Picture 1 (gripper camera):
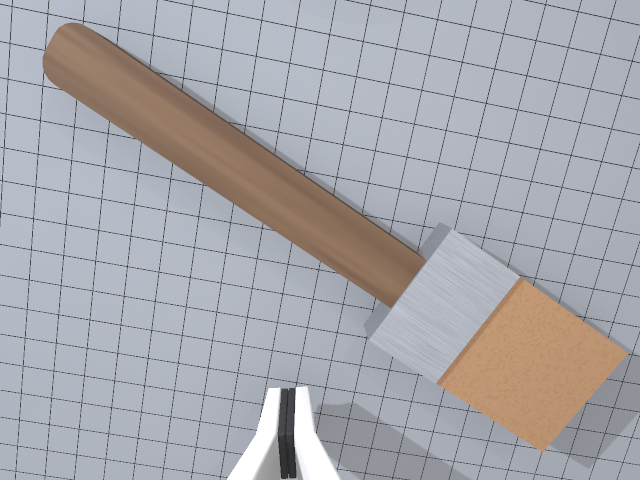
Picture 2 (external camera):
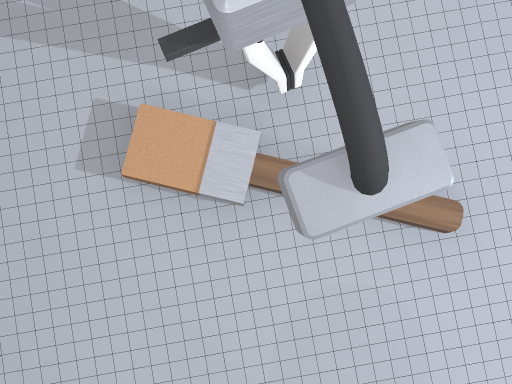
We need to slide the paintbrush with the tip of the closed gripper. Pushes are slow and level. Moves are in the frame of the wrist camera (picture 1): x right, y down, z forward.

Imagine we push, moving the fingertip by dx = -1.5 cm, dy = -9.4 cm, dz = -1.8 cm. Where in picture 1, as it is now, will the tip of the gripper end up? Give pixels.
(232, 107)

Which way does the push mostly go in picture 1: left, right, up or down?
up

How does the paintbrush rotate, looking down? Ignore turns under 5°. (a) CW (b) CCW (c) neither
a

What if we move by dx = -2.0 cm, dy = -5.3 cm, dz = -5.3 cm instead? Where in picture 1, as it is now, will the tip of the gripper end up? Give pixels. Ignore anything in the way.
(175, 252)
